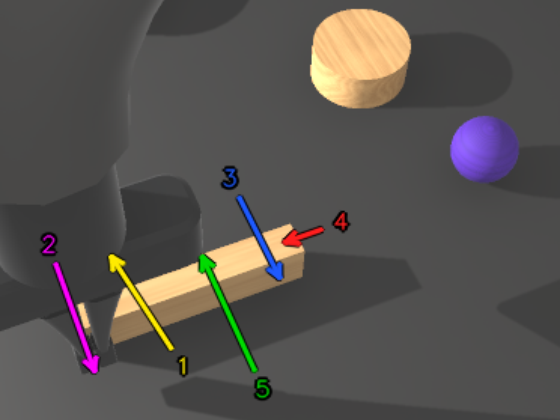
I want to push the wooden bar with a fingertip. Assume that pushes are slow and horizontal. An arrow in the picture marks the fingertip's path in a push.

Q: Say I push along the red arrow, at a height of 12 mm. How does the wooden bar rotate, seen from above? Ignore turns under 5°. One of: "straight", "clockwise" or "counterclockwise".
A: straight
